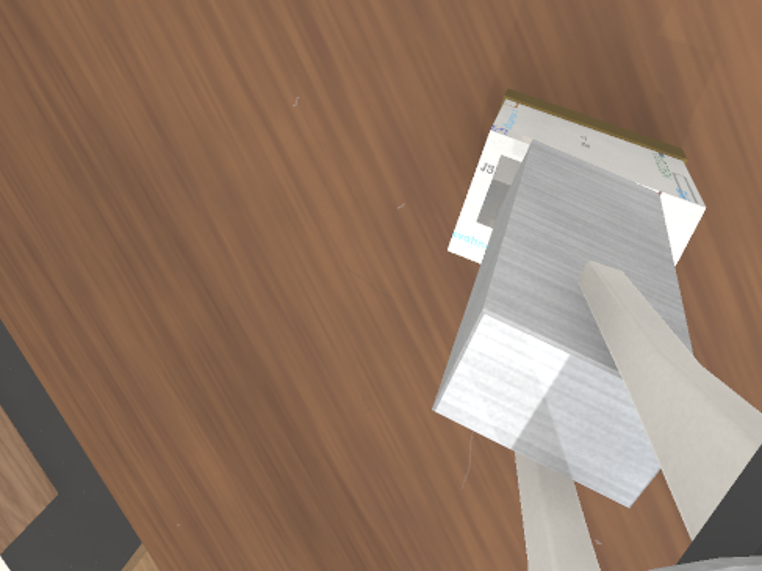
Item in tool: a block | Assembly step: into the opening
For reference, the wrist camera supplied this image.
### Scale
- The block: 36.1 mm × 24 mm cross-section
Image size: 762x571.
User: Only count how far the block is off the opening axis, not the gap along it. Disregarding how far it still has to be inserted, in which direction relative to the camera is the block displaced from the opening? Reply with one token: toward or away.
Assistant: toward

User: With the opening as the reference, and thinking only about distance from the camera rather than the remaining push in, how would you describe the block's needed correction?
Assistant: Further from the camera

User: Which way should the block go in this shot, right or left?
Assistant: It should go left.

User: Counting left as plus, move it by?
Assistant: 9.0 mm

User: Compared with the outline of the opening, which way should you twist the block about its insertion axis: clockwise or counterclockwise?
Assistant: Twist it counterclockwise.

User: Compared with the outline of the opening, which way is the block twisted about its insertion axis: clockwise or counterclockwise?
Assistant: It's twisted clockwise.

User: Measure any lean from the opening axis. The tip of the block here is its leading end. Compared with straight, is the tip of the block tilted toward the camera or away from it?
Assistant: The tip is tilted 3° toward the camera.

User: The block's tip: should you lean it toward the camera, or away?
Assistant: away
